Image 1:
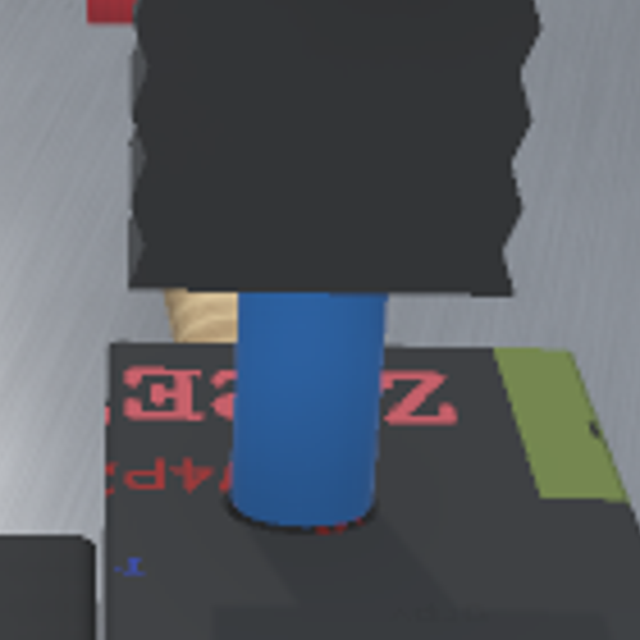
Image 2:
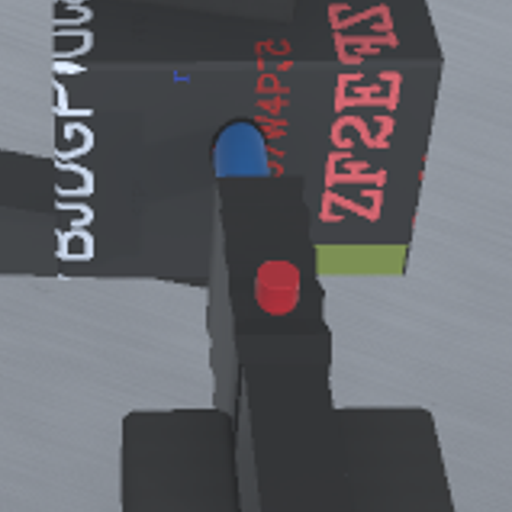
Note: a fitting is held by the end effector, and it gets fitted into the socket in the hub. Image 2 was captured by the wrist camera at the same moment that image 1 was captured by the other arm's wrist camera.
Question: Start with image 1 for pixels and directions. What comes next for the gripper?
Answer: It's lined up and straight, so push it straight in.
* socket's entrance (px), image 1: (301, 504)
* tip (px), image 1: (301, 502)
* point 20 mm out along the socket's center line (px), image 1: (320, 171)
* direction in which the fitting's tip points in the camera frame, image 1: [-0.01, 0.91, 0.40]
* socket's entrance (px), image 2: (238, 150)
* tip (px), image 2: (239, 151)
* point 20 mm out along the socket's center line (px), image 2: (257, 293)
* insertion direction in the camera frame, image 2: [-0.01, -0.64, 0.77]
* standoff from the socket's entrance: 0.1 mm
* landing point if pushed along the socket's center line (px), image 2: (238, 150)
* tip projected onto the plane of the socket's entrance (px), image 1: (301, 504)
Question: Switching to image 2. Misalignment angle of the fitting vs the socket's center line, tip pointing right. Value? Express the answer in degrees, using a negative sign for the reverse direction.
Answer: 0
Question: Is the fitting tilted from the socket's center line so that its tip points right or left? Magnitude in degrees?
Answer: 0°
